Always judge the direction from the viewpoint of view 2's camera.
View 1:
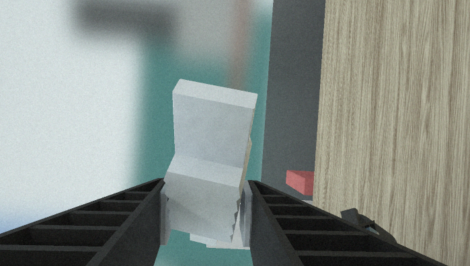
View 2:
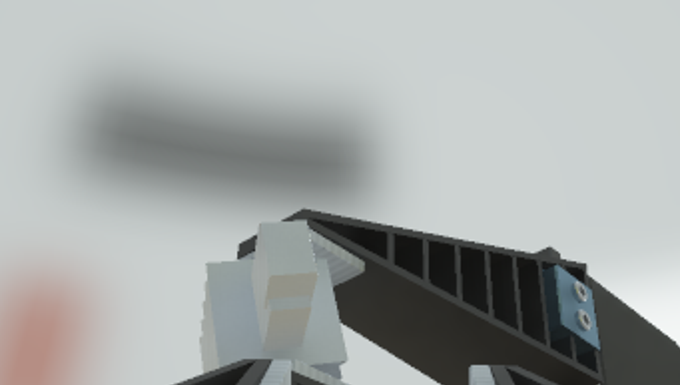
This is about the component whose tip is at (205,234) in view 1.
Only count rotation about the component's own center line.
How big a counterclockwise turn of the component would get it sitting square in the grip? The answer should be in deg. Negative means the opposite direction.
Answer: -12
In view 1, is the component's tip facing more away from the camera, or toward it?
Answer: away
